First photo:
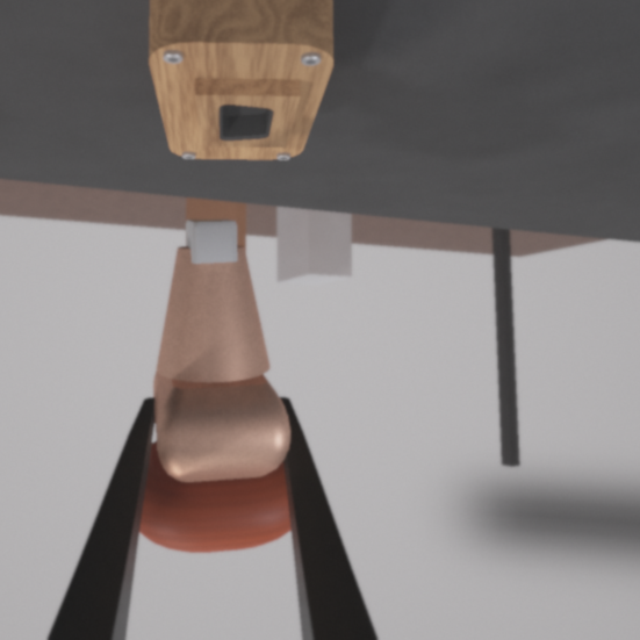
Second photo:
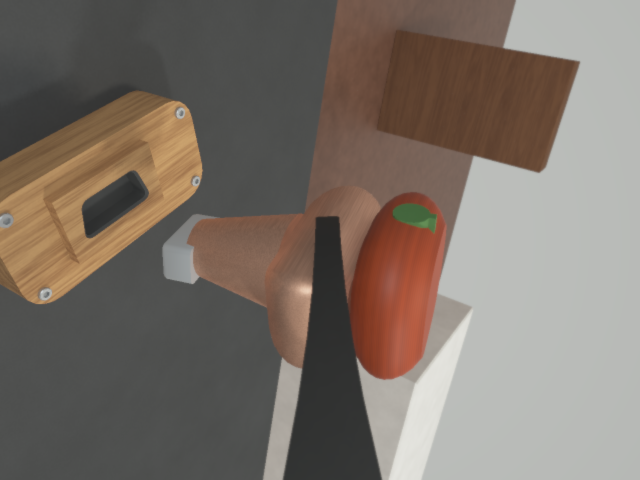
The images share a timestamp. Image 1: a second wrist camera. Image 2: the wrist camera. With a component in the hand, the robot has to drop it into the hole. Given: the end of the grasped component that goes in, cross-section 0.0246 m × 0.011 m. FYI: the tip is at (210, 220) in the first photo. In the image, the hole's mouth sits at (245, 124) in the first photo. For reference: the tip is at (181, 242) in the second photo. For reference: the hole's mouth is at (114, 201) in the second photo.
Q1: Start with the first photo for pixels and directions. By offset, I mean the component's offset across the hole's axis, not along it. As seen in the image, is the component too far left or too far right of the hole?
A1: Too far left
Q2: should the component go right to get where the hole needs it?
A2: yes
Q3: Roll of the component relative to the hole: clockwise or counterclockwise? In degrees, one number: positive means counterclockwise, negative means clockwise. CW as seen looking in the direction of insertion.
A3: -6.5
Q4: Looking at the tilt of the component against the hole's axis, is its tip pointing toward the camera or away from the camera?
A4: Toward
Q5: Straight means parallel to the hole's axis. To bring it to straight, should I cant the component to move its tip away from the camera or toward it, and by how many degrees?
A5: Tip away from the camera, 13.6°
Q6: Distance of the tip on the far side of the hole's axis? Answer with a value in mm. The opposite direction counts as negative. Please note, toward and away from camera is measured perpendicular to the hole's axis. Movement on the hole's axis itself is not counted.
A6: 2.3
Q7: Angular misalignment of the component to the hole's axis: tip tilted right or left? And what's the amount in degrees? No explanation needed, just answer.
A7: Left, 1.0 degrees
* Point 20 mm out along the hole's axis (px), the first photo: (245, 202)
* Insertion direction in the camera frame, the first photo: [0.00, -0.99, 0.11]
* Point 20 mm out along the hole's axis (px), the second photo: (160, 220)
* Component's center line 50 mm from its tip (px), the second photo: (333, 271)
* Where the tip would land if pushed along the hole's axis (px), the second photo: (127, 219)
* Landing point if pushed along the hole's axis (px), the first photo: (210, 126)
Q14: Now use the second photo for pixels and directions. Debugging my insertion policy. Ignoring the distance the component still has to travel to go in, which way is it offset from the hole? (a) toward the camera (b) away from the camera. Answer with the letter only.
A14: b
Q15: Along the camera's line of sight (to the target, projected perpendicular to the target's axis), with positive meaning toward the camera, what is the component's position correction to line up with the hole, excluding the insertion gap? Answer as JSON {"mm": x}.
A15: {"mm": 8.3}
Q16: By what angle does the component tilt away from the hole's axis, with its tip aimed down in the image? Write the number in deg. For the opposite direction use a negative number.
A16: 11.4
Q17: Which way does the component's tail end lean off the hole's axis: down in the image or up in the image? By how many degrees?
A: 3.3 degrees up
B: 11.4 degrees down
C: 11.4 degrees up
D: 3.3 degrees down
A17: C
